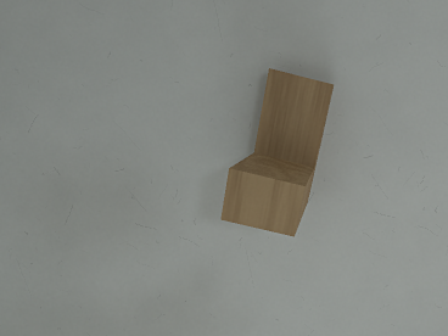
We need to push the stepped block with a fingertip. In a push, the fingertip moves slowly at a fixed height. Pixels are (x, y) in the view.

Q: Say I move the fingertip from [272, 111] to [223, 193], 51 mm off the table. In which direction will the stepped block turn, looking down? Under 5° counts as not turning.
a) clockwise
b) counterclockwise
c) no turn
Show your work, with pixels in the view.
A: In the view, it goes mostly down.
The center of mass is at [281, 165]. Projected to the push's height, it's at [272, 175].
The push's line passes left of the center of mass.
Pushing down, left of the center of mass, turns it counterclockwise.
Answer: b
